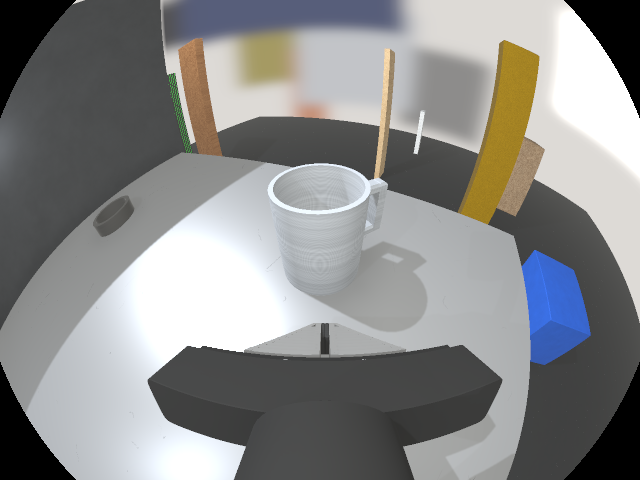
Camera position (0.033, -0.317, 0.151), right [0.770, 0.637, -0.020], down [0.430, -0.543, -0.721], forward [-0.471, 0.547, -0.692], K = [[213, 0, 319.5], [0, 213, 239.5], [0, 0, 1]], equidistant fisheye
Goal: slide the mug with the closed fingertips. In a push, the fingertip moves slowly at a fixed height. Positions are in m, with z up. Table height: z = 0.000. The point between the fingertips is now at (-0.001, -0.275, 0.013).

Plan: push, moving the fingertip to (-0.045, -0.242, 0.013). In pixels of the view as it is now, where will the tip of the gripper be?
(308, 270)

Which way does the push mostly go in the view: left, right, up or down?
up

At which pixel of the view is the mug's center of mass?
(327, 232)

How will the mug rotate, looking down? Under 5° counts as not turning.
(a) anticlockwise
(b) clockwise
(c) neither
b
